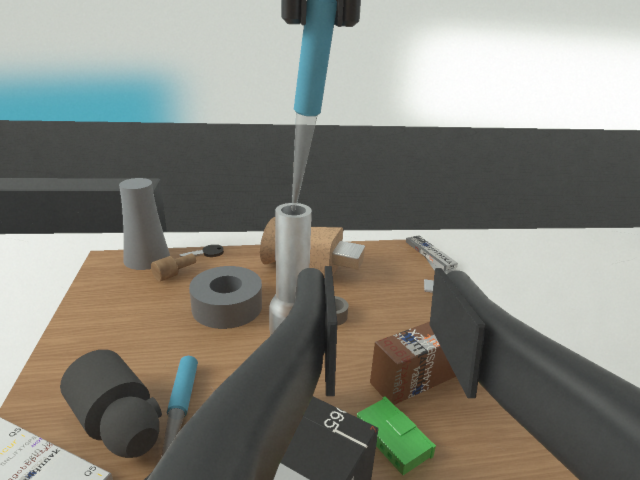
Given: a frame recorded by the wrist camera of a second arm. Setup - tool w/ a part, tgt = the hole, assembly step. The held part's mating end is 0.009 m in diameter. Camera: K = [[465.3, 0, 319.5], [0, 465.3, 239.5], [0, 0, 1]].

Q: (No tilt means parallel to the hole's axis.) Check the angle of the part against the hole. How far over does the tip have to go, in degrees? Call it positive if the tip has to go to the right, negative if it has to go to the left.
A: +6°
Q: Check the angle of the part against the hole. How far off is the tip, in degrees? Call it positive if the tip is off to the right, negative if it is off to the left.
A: -6°
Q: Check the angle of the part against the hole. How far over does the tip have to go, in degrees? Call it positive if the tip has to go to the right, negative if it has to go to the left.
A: +6°
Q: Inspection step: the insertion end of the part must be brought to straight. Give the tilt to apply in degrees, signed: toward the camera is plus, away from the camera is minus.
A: 4°
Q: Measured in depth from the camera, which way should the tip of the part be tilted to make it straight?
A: Toward the camera
